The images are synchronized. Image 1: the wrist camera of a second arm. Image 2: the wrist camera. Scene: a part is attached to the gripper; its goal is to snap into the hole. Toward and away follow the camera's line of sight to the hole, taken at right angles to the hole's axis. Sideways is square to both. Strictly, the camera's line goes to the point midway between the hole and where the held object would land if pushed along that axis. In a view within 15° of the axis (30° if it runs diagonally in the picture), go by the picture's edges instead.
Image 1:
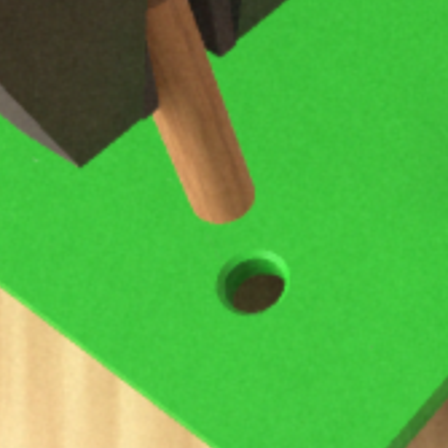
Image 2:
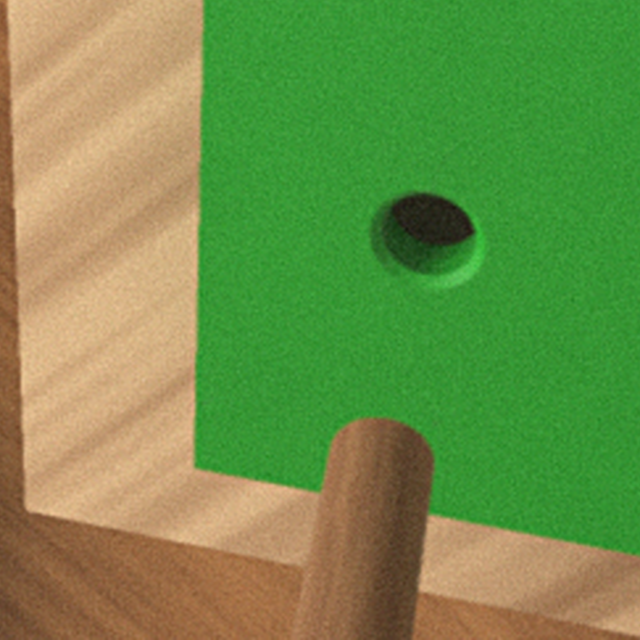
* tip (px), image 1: (223, 196)
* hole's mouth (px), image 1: (253, 282)
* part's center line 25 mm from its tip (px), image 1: (158, 32)
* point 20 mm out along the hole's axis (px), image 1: (201, 188)
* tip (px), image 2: (382, 459)
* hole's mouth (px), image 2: (427, 240)
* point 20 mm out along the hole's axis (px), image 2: (372, 432)
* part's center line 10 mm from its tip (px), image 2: (360, 584)
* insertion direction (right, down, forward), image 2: [0.23, -0.44, 0.87]
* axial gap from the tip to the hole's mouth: 1.97 cm
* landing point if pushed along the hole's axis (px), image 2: (434, 267)
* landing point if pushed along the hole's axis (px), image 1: (271, 288)
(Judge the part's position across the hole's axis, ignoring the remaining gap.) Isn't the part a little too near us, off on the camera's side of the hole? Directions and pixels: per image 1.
Yes
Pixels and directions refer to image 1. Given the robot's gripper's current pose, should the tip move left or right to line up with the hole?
left
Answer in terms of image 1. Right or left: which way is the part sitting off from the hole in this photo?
right
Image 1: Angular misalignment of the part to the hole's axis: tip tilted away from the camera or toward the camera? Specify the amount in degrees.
toward, 1.3°
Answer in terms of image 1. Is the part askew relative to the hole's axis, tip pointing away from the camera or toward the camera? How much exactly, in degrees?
toward, 1.3°
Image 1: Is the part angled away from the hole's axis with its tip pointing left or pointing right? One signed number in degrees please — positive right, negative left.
-3.7
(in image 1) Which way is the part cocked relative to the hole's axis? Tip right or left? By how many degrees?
left, 3.7°
